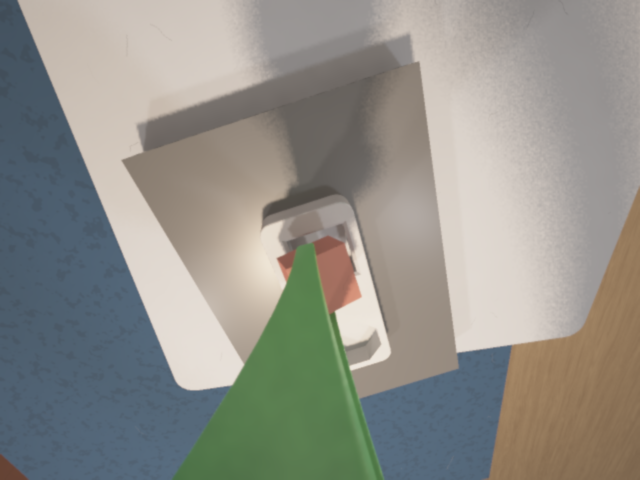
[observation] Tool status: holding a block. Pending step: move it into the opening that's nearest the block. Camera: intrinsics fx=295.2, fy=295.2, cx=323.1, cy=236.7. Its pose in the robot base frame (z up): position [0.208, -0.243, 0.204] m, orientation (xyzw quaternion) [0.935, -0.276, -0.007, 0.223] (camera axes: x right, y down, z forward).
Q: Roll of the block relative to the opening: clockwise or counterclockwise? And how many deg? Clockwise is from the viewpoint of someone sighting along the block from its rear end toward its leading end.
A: Clockwise, 0.5°
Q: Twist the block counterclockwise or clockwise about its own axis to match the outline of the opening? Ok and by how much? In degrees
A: Counterclockwise, 0.5°
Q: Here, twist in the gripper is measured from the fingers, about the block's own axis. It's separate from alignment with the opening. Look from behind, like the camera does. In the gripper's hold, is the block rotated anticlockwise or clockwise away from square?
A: It's rotated clockwise by 2.4 degrees.
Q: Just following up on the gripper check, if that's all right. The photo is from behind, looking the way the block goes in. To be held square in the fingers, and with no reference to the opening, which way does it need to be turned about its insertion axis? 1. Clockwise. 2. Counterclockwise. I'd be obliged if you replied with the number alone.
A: 2
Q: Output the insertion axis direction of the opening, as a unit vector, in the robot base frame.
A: [0.00, 0.00, -1.00]
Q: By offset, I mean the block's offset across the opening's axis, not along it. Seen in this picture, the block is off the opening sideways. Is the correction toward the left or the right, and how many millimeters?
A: Toward the right, 8.2 mm
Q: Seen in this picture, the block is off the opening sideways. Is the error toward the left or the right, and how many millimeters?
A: Toward the left, 8.2 mm
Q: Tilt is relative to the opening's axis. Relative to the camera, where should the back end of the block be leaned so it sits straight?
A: Away from the camera
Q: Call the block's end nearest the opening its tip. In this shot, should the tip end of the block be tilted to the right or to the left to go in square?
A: It should be tilted to the right.
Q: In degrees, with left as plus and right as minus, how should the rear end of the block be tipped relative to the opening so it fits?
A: +16.1°
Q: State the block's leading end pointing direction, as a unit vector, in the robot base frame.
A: [-0.33, -0.07, -0.94]
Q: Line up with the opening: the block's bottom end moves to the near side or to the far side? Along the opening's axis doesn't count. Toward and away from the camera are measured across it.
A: Near side
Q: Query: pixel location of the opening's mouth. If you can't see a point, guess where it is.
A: (323, 258)
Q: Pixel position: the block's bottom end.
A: (312, 271)
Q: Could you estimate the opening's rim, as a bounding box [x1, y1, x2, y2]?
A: [286, 224, 357, 289]
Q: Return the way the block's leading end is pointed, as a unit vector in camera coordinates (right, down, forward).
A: [-0.35, -0.17, 0.92]
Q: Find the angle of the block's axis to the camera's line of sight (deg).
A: 24.6°
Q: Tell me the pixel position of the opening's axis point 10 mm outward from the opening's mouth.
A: (325, 266)
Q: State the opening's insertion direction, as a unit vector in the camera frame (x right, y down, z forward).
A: [-0.11, -0.42, 0.90]
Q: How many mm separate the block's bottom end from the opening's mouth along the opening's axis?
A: 9.6 mm
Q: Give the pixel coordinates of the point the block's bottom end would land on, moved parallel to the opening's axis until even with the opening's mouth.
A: (310, 263)
